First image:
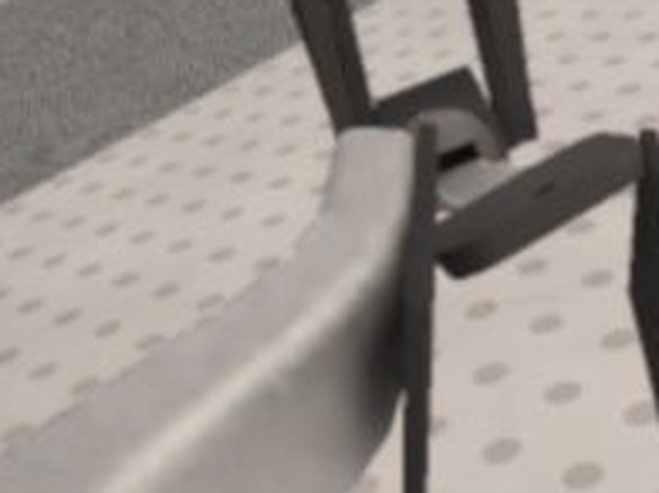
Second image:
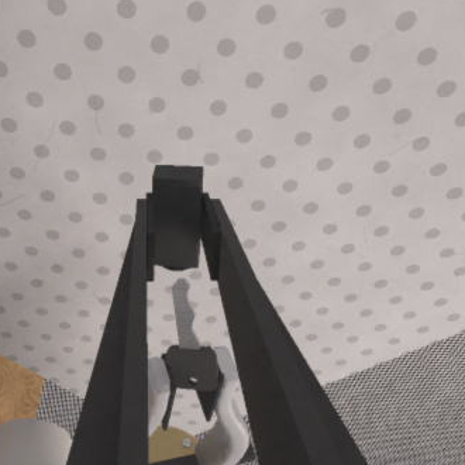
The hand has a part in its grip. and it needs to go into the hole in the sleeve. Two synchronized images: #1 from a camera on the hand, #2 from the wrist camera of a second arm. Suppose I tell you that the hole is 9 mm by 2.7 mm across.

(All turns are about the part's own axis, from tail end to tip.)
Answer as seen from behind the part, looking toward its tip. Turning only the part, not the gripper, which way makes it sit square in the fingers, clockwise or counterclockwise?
clockwise
